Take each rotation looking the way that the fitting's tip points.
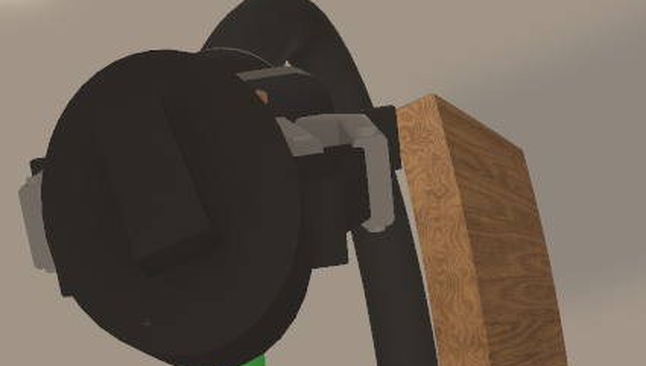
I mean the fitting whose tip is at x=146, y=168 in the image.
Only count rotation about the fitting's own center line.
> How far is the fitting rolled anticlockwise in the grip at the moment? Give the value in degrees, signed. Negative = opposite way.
-15
